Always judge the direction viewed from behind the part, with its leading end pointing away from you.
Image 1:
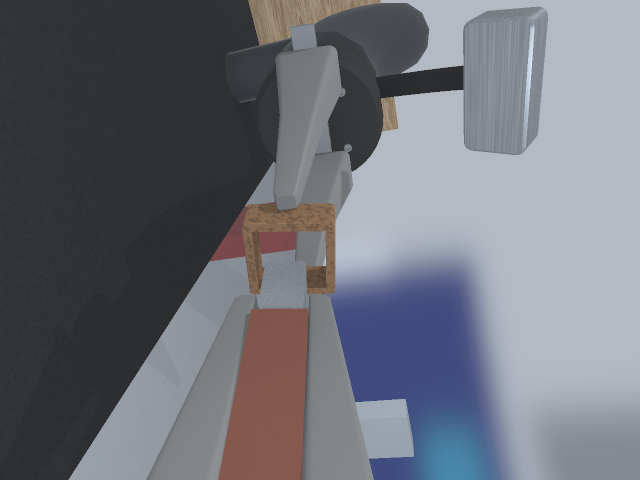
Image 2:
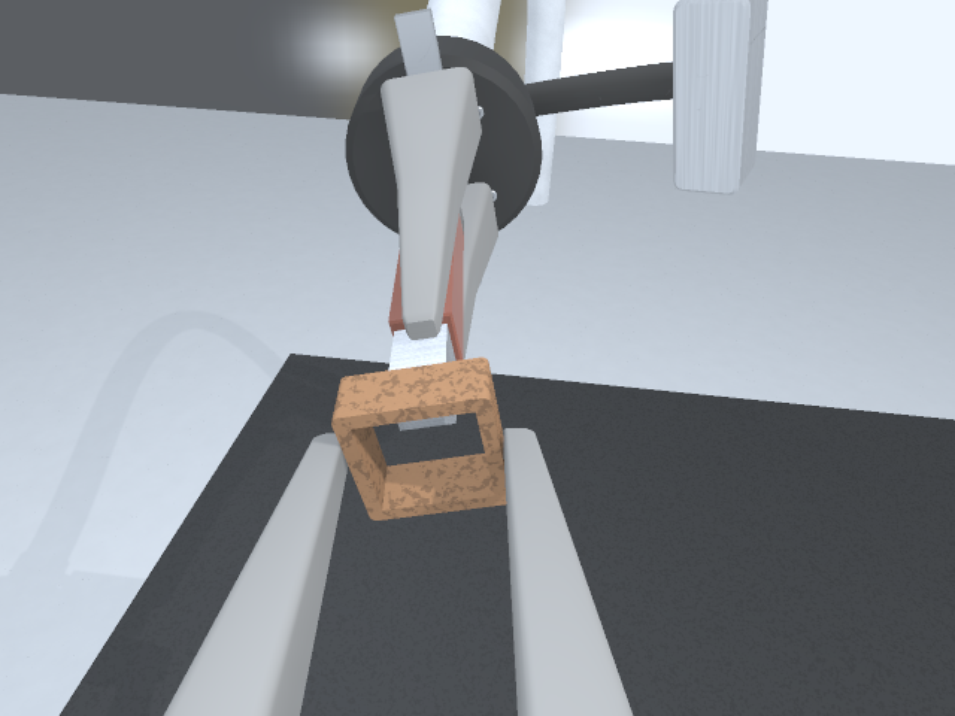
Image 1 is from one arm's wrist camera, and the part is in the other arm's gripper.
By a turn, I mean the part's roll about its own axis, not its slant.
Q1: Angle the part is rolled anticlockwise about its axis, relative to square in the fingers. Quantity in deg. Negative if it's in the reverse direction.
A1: +8
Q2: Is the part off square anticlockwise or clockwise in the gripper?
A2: Anticlockwise
